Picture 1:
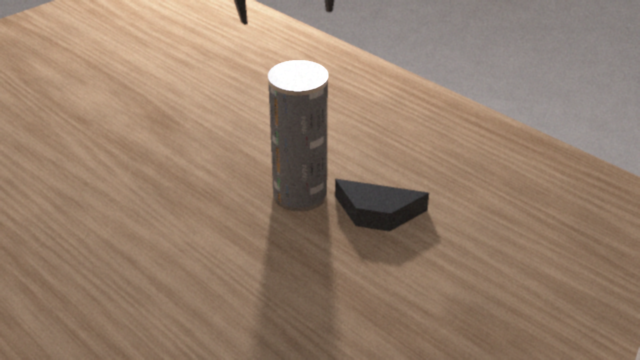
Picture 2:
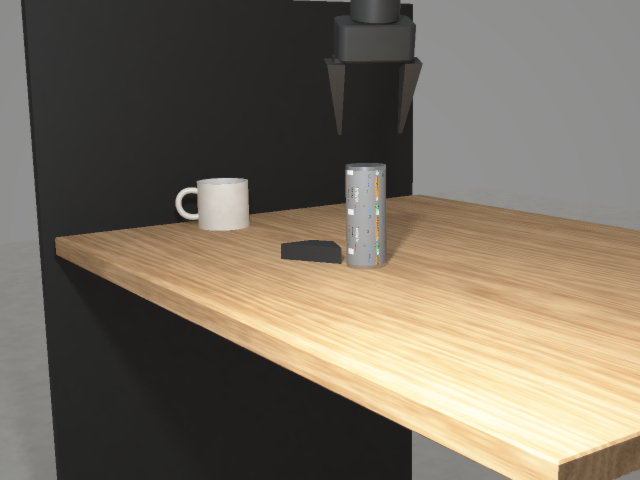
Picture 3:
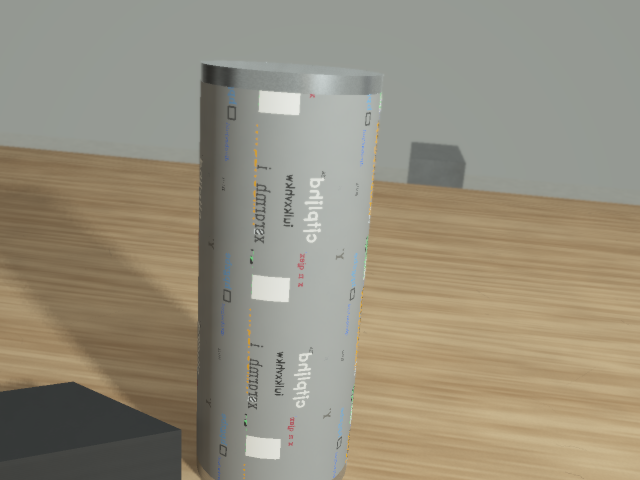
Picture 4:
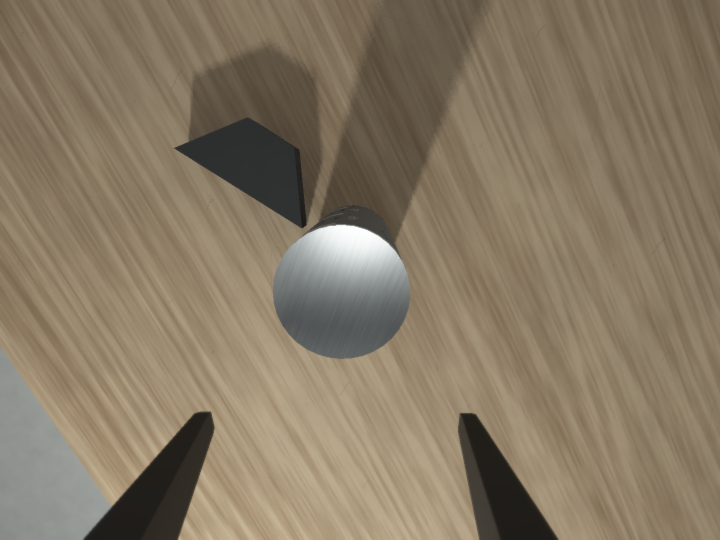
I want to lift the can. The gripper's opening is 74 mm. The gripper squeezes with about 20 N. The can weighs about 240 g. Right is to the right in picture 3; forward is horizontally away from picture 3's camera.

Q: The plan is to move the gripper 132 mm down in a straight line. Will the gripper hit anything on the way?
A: No.
